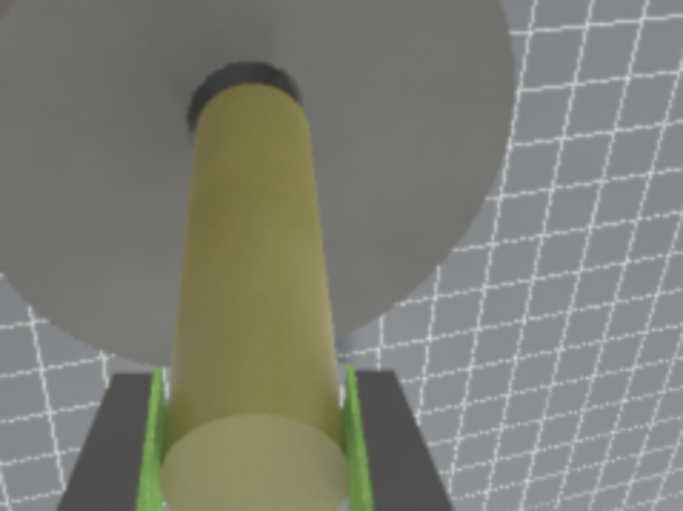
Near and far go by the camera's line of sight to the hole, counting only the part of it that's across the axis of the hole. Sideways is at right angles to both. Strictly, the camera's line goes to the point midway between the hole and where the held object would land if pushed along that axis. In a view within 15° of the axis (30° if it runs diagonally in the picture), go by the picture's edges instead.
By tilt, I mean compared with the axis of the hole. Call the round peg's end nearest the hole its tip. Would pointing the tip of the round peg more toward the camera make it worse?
No
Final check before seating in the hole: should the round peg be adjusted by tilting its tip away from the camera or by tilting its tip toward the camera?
It should be adjusted by tilting its tip 7° toward the camera.
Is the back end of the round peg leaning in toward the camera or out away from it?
toward
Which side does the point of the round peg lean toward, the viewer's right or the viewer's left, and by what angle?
The viewer's right, 13°
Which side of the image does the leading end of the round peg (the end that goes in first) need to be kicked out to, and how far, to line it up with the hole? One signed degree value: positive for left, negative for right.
13°
